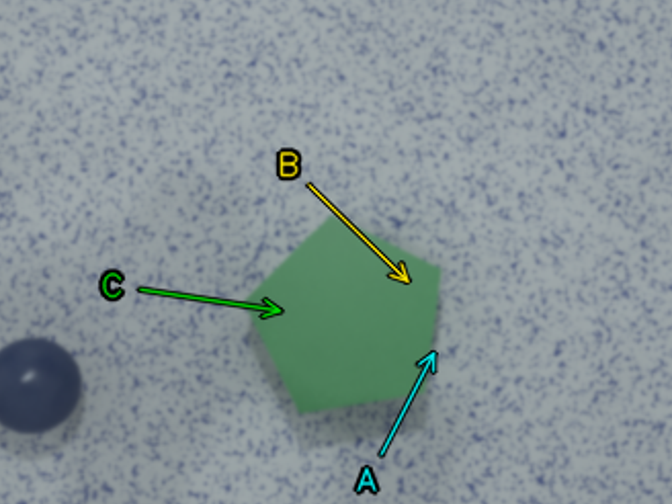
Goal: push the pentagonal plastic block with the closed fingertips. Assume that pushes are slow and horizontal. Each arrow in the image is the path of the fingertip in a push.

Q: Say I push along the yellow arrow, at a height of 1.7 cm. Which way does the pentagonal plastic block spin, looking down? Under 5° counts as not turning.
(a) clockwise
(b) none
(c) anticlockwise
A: a
